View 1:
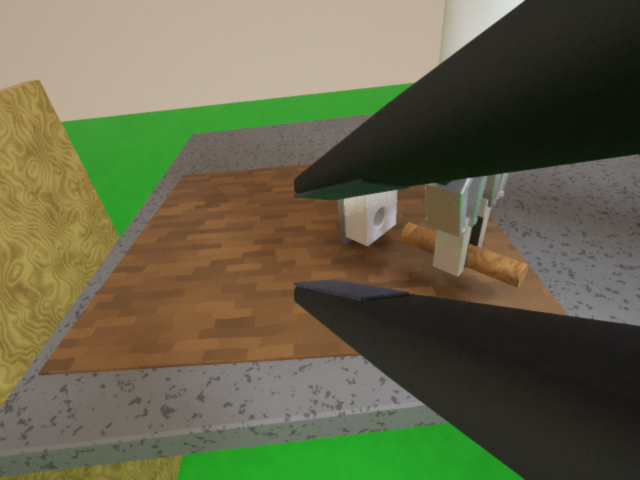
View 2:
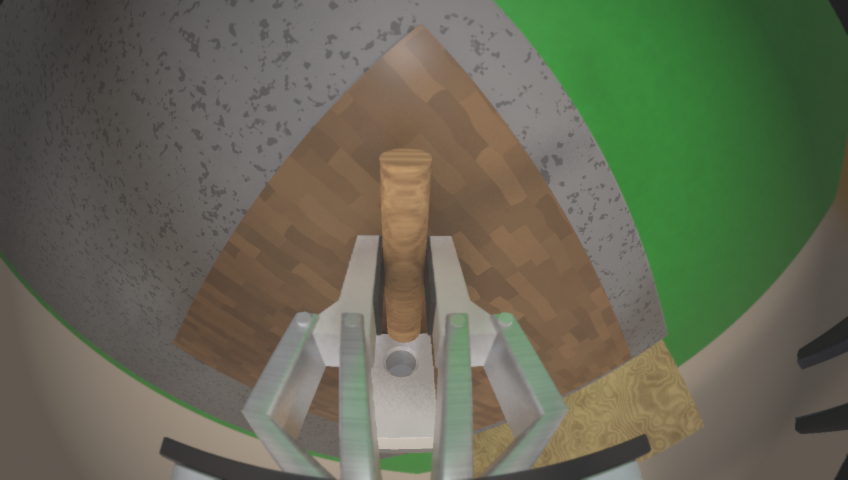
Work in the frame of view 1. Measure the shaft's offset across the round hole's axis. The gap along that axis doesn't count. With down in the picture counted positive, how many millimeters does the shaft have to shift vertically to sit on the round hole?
-4 mm
